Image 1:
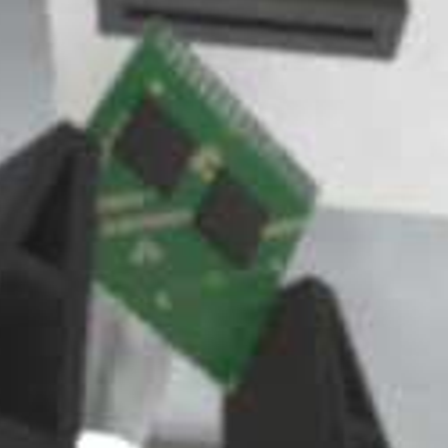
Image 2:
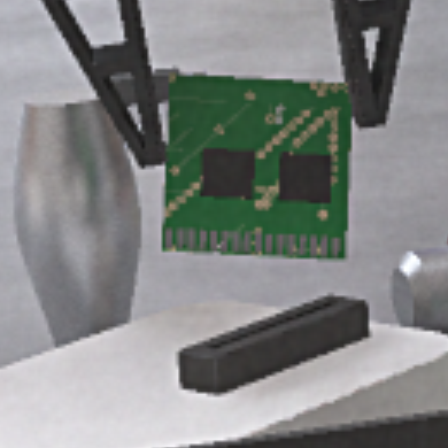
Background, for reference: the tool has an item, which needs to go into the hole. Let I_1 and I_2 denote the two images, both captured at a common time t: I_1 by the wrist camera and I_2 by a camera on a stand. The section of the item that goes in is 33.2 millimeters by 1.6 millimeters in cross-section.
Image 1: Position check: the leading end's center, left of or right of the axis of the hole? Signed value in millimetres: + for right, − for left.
-0.6
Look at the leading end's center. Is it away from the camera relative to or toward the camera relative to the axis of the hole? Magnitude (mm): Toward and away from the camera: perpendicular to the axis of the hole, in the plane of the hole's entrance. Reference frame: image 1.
away, 3.7 mm
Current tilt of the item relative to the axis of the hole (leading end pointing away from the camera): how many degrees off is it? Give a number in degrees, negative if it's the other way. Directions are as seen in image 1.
-7
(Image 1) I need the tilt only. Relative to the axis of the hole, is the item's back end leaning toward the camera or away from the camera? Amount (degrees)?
away, 7°
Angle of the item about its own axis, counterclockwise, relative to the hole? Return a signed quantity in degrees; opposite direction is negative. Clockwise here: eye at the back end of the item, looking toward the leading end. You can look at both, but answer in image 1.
-43
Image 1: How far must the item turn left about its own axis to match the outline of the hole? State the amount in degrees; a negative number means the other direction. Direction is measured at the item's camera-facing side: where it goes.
43
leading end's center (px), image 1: x=242, y=107
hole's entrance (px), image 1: x=249, y=23
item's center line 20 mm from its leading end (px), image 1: x=178, y=230
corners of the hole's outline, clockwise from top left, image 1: x=124, y=5, x=376, y=28, x=373, y=41, x=124, y=18
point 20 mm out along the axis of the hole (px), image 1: x=246, y=130
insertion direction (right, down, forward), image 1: [0.06, -0.76, 0.64]
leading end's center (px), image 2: x=253, y=255
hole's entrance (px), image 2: x=274, y=324
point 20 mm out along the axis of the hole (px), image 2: x=264, y=216
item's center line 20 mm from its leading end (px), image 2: x=258, y=144
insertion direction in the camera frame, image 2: [0.08, 0.94, 0.34]
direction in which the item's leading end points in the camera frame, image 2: [-0.04, 1.00, -0.01]
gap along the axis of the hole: 12.4 mm
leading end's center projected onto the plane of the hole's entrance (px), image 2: x=259, y=322
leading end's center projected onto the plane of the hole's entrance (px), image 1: x=244, y=44
